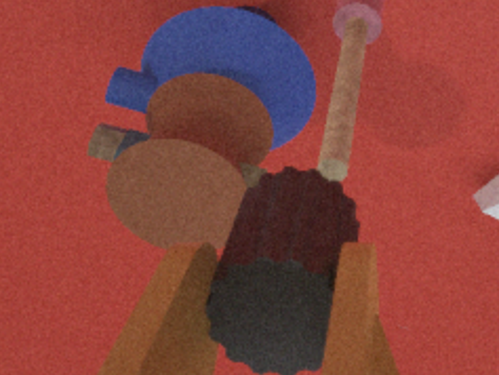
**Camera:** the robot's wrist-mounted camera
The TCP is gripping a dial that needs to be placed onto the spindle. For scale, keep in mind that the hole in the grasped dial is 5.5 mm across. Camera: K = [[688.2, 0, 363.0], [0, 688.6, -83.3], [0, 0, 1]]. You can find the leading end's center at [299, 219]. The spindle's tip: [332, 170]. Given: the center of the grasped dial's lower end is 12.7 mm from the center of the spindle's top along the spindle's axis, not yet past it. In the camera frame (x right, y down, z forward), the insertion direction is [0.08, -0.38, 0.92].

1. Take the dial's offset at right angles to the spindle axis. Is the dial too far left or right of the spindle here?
left
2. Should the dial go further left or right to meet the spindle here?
right
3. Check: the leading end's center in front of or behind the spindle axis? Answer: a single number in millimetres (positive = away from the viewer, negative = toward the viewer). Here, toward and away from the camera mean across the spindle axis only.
-1.4
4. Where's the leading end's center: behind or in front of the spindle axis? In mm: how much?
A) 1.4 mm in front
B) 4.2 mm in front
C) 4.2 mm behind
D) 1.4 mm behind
A
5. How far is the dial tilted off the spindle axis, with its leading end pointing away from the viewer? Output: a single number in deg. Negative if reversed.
8
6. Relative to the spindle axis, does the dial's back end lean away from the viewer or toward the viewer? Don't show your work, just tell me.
Toward
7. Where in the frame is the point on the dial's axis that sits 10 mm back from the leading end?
[287, 268]
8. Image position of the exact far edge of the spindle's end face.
[329, 182]
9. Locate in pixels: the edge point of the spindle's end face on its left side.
[317, 167]
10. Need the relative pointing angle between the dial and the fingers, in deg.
0°
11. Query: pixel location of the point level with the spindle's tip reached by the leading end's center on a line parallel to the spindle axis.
[311, 160]
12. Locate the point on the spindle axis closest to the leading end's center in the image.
[321, 230]
